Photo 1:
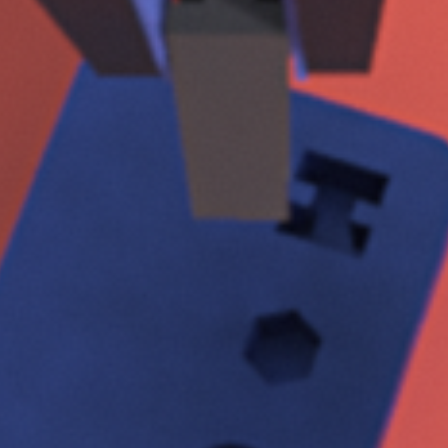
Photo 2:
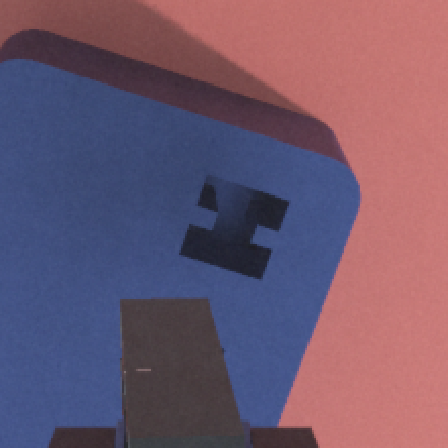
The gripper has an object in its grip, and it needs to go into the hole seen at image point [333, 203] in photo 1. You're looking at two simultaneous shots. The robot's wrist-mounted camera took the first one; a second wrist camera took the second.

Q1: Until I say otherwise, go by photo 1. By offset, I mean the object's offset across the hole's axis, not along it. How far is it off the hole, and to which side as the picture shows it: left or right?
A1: 10 mm to the left

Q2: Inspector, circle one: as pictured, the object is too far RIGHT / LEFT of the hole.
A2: Left

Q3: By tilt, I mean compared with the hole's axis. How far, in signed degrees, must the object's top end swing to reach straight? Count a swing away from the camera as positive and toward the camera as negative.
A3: -3°

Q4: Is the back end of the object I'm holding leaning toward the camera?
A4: No.

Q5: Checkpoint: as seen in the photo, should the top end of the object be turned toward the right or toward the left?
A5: left

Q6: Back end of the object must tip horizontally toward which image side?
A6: Left

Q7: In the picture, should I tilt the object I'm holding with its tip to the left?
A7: No

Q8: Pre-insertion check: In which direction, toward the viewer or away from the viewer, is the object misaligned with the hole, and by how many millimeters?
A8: Toward the viewer, 4 mm

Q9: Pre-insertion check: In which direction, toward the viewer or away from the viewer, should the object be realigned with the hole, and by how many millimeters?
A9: Away from the viewer, 4 mm

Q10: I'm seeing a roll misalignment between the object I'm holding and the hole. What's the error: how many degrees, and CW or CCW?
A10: 19° CCW

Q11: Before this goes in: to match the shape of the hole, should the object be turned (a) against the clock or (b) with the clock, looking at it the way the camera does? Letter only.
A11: b
